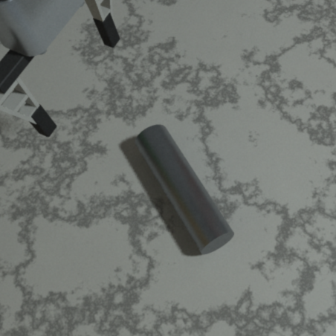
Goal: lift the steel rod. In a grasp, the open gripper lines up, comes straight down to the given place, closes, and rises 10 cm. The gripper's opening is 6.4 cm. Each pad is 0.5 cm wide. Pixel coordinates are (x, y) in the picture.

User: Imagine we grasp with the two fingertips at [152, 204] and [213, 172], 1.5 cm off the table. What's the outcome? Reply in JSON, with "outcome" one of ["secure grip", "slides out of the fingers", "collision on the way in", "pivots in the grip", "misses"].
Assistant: {"outcome": "secure grip"}
